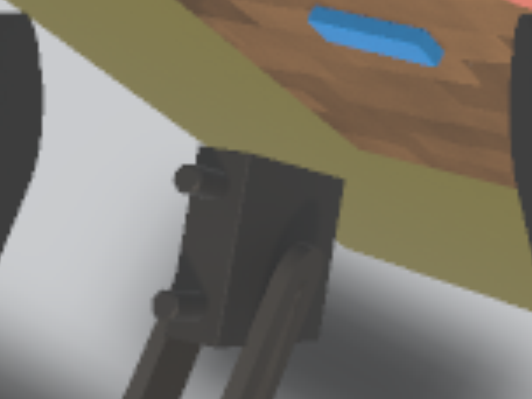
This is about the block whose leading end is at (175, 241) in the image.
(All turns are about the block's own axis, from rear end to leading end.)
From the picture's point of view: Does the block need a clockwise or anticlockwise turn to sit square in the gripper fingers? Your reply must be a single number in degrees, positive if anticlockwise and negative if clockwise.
-14

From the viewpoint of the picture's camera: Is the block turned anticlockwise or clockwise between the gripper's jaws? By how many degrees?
anticlockwise, 14°
